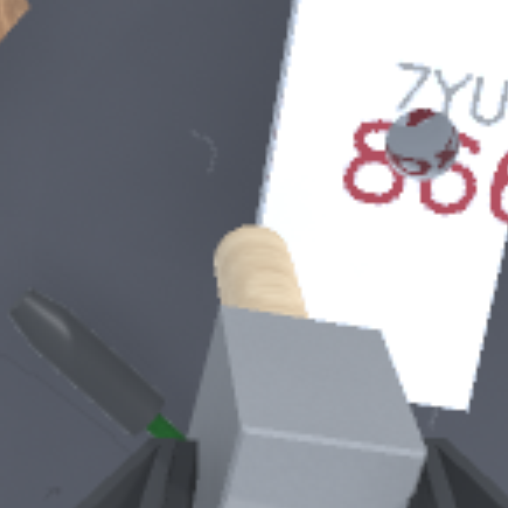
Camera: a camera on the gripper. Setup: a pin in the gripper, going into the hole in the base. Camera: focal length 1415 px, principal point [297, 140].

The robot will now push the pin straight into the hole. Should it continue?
No. Swing the pin's tail end 8 degrees left and 3 degrees towards the camera, pivoting on its tip. Move the pin 25.9 mm right and 11.8 mm towards the camera. Then push it straight in.
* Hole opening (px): [422, 144]
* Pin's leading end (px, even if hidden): [252, 258]
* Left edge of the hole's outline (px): [384, 147]
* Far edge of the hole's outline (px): [423, 180]
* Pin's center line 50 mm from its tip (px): [295, 450]
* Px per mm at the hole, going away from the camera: 6.4
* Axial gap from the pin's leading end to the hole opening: 11.8 mm
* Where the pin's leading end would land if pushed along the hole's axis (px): [254, 228]
